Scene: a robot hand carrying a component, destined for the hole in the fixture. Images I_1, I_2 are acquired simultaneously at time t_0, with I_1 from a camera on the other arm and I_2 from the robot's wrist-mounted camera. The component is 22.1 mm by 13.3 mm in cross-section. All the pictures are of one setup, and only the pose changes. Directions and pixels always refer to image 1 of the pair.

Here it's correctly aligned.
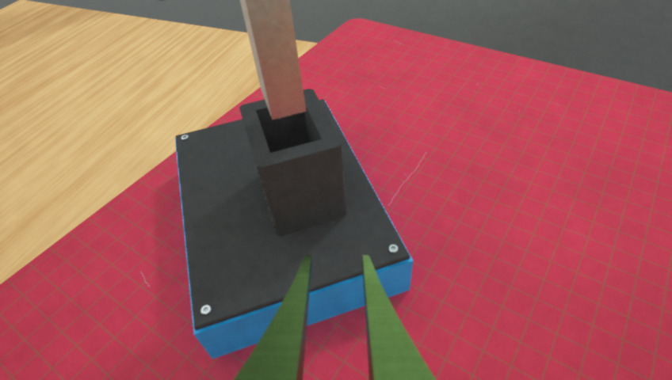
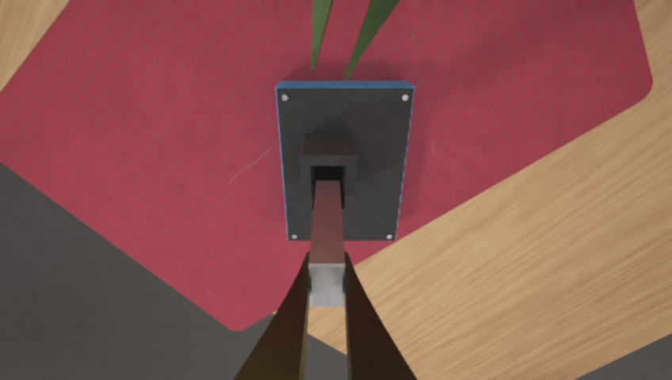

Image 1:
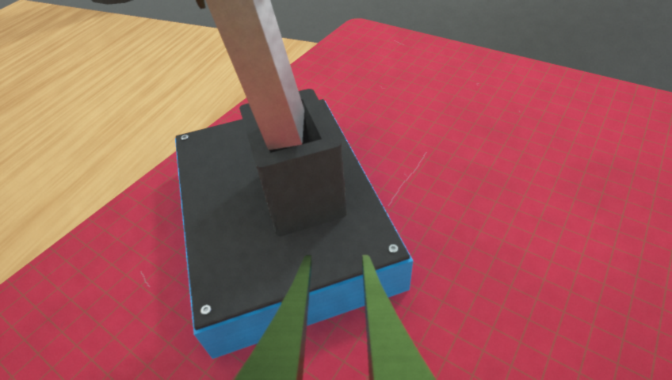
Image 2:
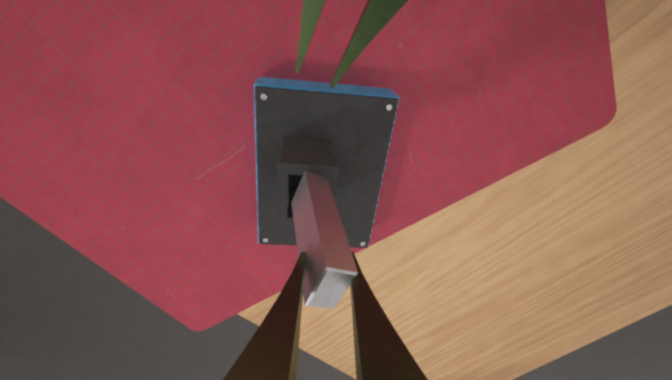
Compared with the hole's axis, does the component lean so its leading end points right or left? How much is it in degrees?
Right, 7.1°
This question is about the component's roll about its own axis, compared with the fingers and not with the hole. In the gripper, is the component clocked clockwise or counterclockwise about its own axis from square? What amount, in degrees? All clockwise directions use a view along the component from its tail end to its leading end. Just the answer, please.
Clockwise, 23.5°
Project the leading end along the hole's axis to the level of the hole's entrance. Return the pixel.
[288, 134]
